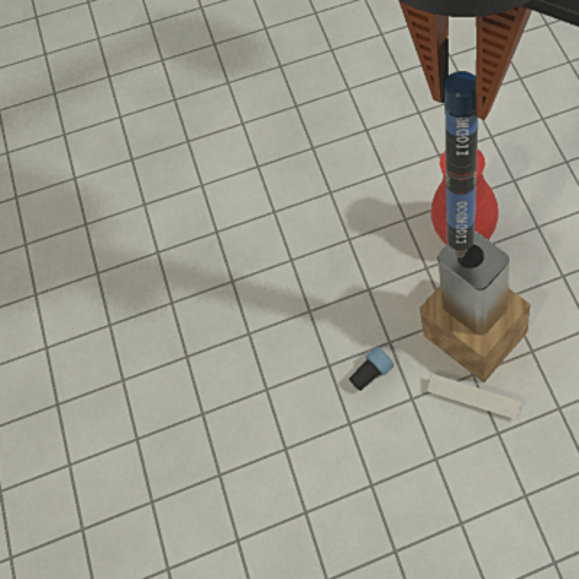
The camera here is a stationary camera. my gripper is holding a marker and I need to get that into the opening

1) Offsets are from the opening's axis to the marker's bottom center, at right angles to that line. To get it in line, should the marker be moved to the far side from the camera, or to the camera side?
To the far side from the camera, 2 mm.
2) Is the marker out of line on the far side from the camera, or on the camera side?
On the camera side, 2 mm.
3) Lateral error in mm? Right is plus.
-6 mm
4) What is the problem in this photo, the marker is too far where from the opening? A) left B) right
A
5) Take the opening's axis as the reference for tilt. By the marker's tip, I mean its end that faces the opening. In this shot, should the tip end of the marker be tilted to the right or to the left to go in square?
It should be tilted to the right.
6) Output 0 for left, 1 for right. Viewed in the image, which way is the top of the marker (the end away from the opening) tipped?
1
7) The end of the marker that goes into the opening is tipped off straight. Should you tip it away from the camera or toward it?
away
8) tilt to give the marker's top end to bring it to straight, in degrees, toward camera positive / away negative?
+3°
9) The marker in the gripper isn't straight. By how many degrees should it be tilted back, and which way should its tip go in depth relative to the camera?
3°, tip away from the camera
